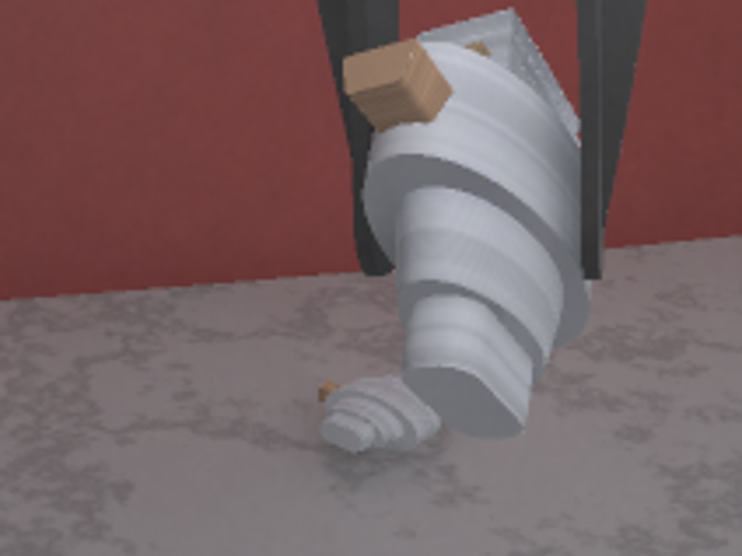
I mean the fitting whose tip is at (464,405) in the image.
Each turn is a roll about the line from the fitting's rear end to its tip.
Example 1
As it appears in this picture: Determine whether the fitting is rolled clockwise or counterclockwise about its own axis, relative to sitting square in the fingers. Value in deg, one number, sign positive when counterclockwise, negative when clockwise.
16.7
